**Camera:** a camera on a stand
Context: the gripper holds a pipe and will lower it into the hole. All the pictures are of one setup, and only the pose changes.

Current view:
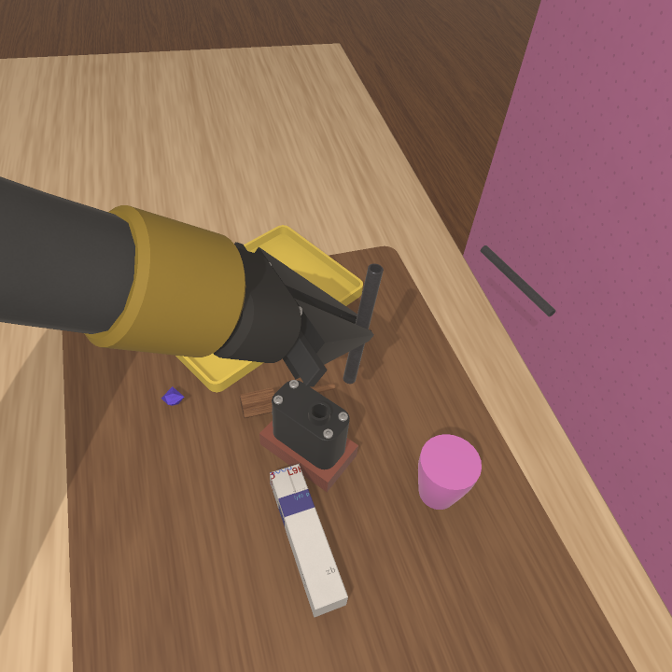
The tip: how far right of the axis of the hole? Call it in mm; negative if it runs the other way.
16.9

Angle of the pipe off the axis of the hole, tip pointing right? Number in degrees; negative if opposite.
-4

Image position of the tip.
(349, 378)

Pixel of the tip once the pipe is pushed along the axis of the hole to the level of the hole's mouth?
(349, 380)

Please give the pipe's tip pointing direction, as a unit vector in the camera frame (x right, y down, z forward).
[-0.13, 0.67, 0.73]

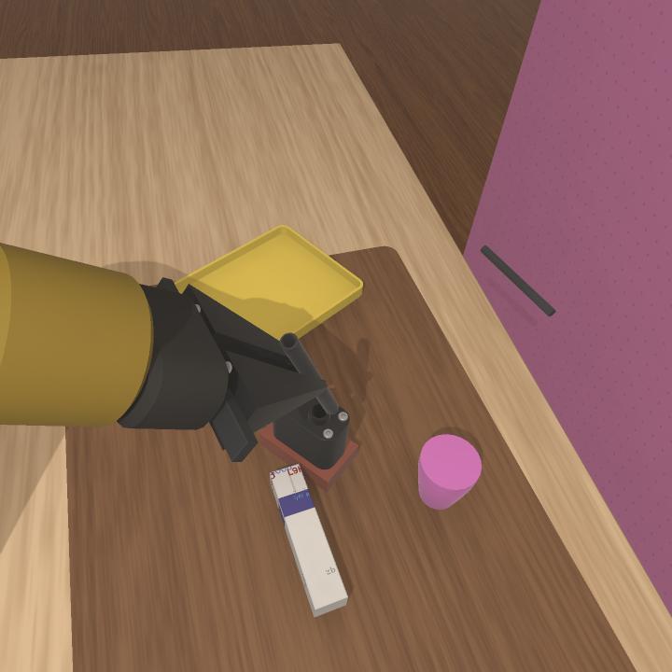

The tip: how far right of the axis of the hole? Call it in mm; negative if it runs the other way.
7.4

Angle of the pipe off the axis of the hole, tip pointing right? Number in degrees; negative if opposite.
14

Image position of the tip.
(331, 408)

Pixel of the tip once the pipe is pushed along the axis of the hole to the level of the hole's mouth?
(330, 426)

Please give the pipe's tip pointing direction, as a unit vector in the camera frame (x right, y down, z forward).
[0.19, 0.42, 0.89]

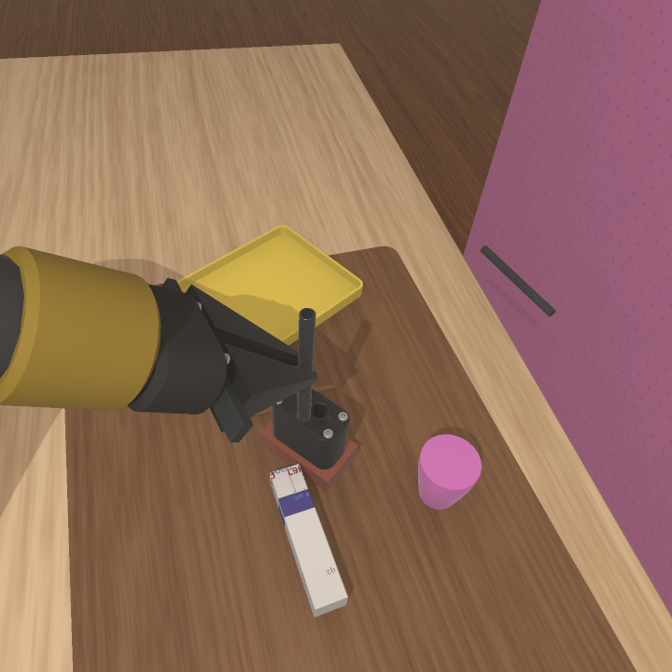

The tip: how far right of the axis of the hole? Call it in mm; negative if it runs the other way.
-9.7

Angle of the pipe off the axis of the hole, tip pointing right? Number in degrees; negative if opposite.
0

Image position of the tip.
(303, 416)

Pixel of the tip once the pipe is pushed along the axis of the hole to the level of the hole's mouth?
(303, 416)

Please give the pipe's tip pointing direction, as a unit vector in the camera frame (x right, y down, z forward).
[-0.07, 0.65, 0.76]

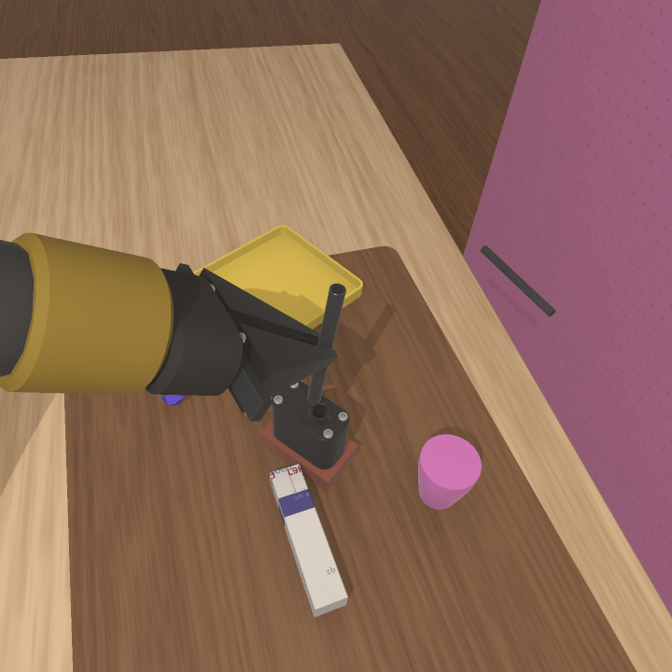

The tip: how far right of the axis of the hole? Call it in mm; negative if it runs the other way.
-4.1

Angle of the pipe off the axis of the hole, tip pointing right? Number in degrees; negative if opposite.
-5

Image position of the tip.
(313, 398)

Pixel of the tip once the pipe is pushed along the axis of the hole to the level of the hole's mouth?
(313, 409)

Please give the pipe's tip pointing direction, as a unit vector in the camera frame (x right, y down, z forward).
[-0.16, 0.65, 0.75]

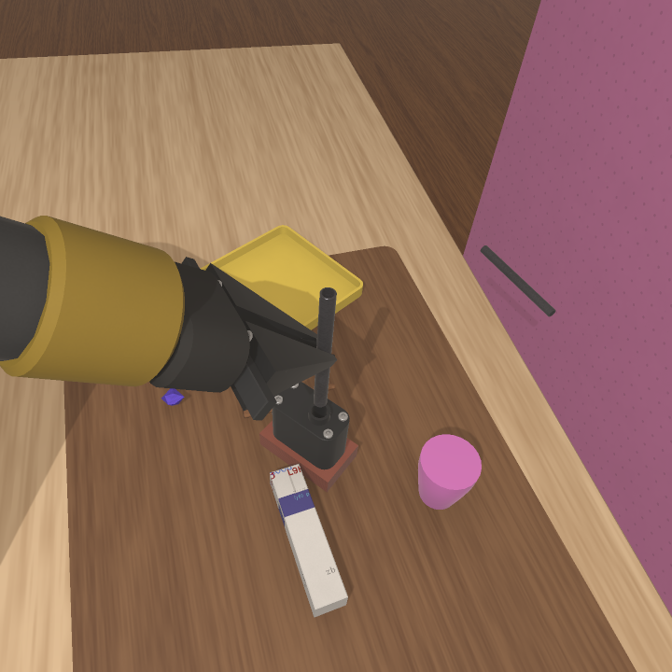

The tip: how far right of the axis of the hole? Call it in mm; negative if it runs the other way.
0.0

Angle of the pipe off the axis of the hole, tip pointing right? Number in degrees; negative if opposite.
0

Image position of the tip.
(320, 401)

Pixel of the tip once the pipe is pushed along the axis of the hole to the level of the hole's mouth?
(319, 410)

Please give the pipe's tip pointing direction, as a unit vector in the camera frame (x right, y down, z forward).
[-0.07, 0.65, 0.76]

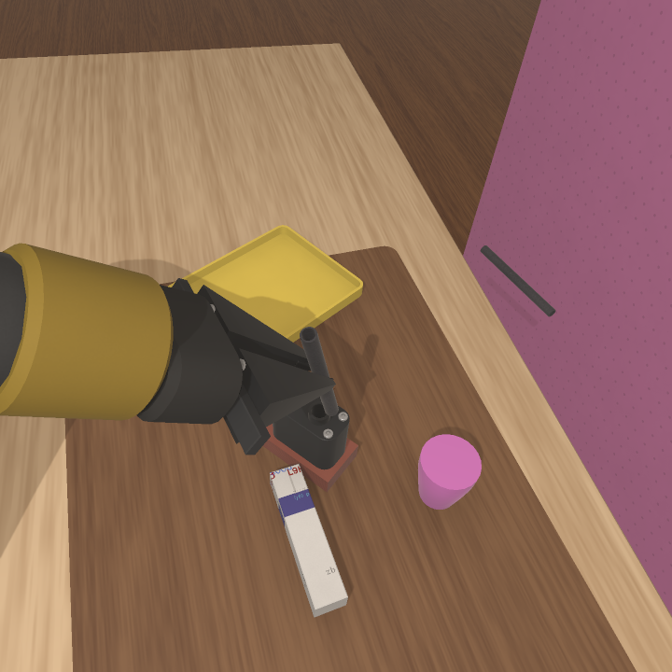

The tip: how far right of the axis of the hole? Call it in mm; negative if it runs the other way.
7.4

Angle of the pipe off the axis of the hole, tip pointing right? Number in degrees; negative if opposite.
9

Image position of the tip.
(331, 409)

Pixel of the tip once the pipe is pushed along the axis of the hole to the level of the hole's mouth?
(330, 420)

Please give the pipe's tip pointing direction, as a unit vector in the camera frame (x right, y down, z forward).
[0.10, 0.48, 0.87]

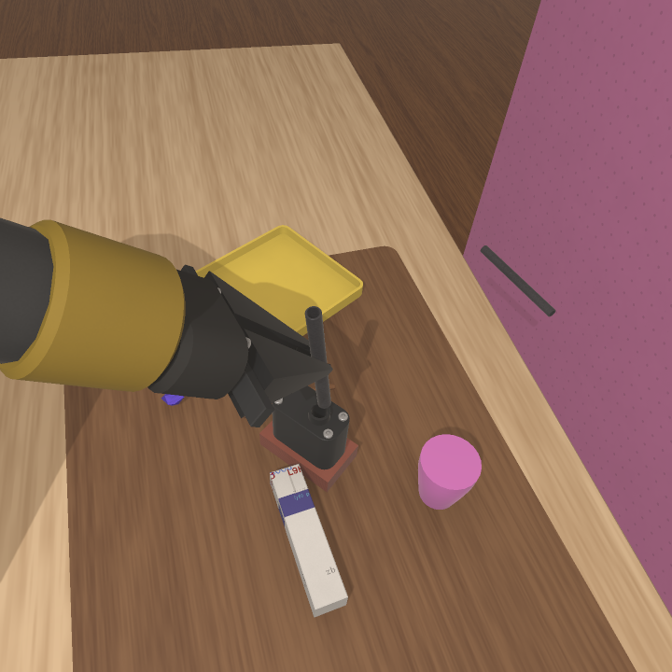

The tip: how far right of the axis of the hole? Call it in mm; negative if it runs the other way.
2.6

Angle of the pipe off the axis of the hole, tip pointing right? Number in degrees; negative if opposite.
6

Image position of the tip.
(324, 402)

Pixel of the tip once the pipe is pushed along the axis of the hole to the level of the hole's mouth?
(323, 407)

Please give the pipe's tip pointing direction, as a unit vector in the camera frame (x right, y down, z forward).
[0.04, 0.56, 0.83]

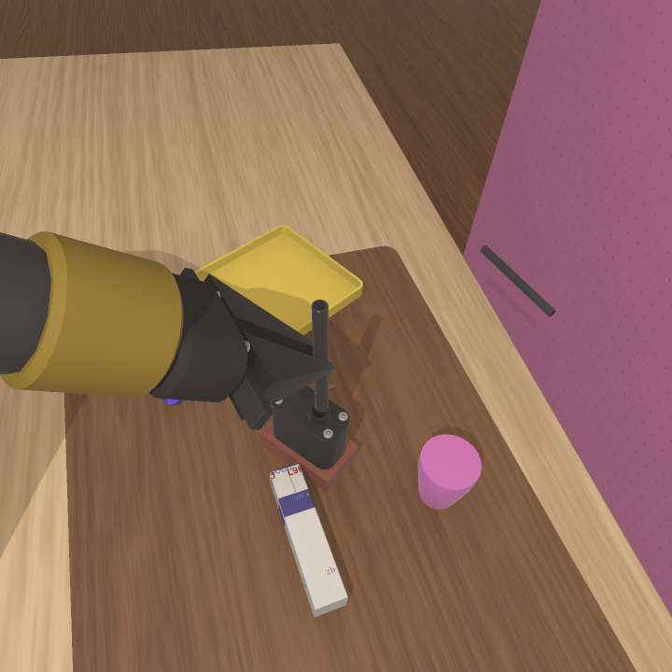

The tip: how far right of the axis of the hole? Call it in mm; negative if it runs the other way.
1.3

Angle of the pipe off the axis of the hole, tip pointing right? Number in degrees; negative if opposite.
3

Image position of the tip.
(321, 406)

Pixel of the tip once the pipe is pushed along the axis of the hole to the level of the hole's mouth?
(321, 409)

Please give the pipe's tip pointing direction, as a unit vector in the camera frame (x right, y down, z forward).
[-0.01, 0.62, 0.78]
